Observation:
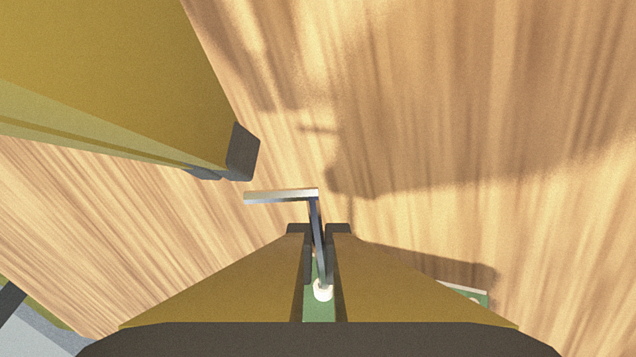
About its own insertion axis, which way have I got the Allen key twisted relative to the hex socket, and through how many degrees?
Counterclockwise, through 17 degrees.

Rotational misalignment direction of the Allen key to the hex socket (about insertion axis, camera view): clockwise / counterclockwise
counterclockwise

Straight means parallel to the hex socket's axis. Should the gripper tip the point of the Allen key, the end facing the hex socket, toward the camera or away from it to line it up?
Toward the camera
